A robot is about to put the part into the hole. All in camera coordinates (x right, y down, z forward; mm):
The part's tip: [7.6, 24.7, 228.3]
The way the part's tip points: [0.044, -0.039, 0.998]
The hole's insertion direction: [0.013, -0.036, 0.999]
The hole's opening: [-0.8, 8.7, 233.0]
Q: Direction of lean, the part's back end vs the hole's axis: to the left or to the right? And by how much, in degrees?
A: 2° left
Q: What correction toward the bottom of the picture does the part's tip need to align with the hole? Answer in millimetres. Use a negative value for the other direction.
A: -16
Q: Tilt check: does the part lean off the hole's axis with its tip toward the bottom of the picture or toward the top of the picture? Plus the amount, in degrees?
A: 0°
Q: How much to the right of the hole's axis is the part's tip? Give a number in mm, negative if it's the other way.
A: 8
